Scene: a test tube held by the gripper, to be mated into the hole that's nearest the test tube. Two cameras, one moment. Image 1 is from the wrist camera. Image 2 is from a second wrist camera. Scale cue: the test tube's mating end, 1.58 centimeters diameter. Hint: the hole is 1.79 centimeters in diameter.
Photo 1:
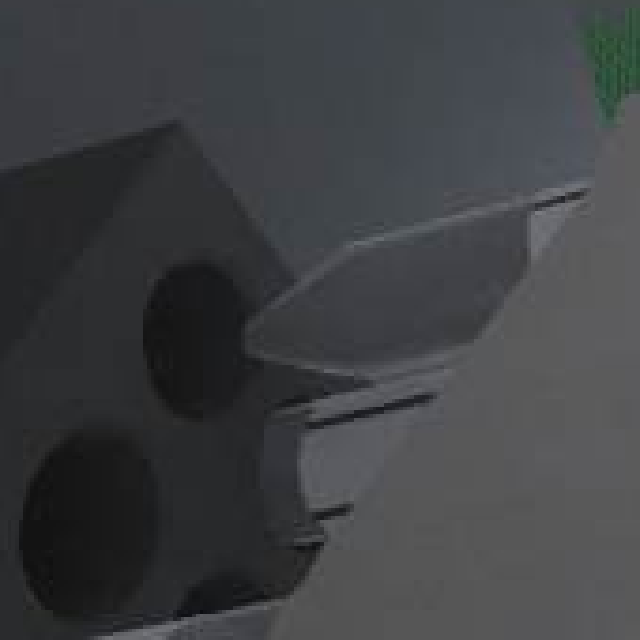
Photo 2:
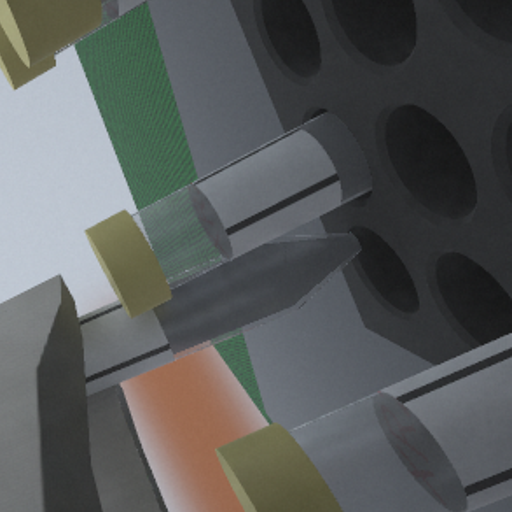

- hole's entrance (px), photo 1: (207, 337)
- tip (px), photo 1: (252, 339)
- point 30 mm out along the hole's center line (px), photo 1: (441, 277)
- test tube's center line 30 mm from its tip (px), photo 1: (486, 278)
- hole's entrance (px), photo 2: (380, 272)
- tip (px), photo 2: (355, 242)
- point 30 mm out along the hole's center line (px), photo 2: (227, 345)
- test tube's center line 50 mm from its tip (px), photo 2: (108, 345)
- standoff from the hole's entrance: 0.2 mm
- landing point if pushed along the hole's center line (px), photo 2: (356, 241)
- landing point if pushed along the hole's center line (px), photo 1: (250, 340)

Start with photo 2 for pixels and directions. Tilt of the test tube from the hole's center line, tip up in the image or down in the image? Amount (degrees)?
down, 3°

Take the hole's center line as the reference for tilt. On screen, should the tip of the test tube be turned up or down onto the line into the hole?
up

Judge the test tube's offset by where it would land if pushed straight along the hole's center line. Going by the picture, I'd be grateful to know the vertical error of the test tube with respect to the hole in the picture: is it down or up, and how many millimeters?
Up, 7.1 mm

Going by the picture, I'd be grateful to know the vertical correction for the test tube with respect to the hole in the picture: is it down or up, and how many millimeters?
Down, 7.1 mm

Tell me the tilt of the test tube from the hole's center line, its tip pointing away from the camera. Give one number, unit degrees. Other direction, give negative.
-2

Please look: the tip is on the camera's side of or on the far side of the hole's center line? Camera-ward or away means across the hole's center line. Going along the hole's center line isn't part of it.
far side

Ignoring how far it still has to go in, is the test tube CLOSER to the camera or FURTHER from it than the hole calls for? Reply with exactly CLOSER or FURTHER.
FURTHER

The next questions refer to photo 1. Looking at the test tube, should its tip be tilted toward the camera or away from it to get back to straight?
away
